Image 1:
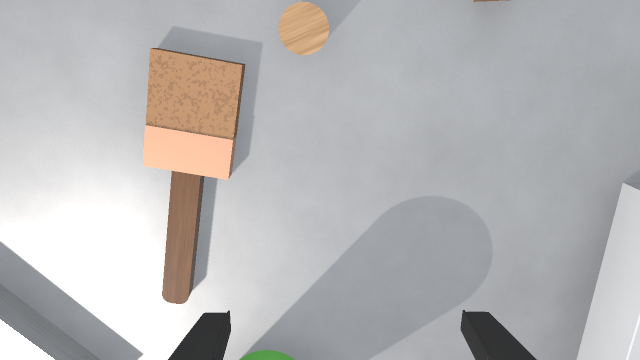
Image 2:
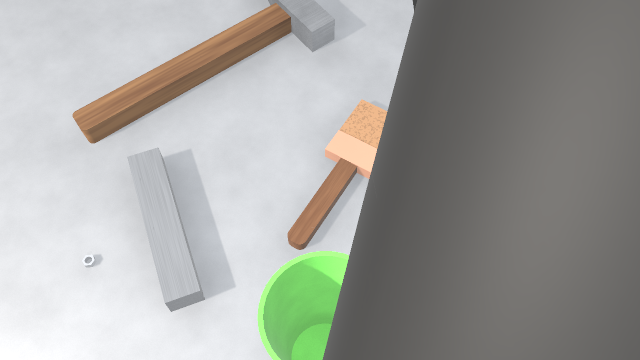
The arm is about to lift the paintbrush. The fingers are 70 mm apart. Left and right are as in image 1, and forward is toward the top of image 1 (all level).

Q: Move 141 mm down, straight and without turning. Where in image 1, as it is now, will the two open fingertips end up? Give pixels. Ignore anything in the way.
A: (272, 178) and (386, 179)

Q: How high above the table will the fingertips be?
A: 21 mm

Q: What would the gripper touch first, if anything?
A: Nothing

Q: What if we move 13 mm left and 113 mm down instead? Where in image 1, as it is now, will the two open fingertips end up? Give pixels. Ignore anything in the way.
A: (243, 194) and (370, 194)

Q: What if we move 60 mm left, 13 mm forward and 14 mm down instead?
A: (49, 260) and (267, 260)

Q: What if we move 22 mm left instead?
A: (157, 321) and (389, 320)
